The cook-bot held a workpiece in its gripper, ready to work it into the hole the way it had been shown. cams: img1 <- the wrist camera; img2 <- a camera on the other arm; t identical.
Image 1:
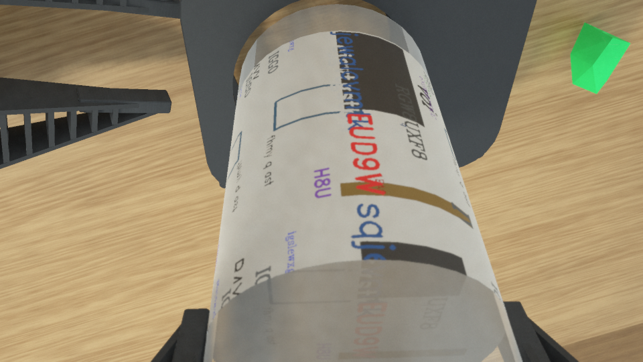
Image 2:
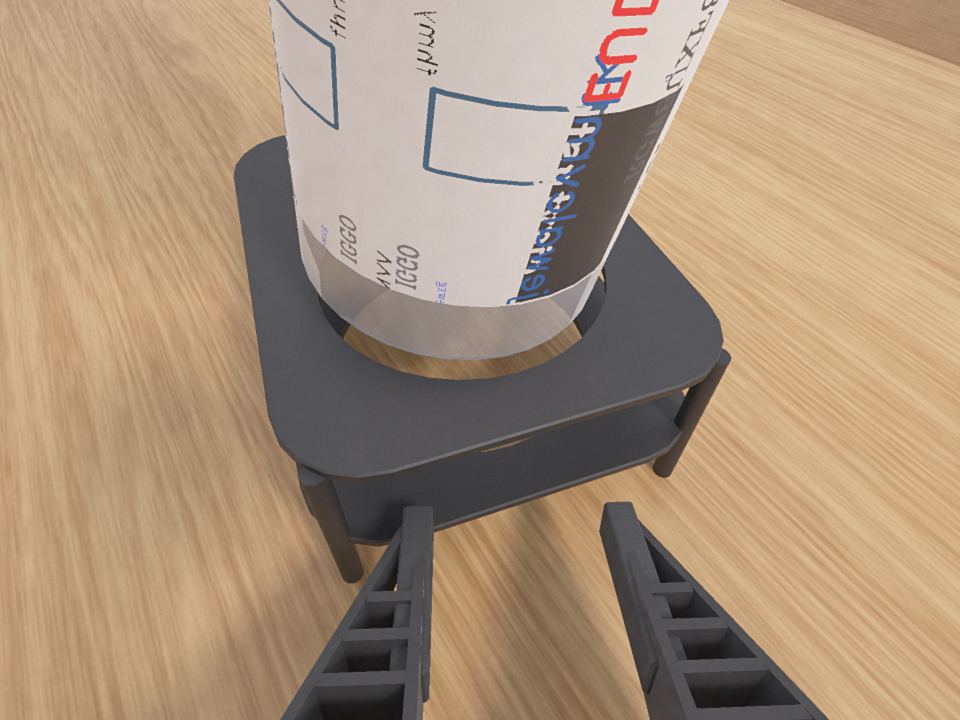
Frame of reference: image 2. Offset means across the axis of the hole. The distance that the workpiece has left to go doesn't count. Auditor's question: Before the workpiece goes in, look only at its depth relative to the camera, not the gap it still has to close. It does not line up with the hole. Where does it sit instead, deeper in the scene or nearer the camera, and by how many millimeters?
Deeper in the scene, 1.2 mm
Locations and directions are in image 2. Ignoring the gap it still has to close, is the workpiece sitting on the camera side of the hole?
No
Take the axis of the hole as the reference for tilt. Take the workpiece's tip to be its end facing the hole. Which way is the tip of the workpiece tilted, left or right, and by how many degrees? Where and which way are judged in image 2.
Left, 8 degrees
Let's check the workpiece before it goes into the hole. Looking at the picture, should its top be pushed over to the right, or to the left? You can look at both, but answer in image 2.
Left
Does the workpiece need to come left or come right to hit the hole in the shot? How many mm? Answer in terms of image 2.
Right, 2.4 mm
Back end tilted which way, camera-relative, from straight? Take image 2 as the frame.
Toward the camera.
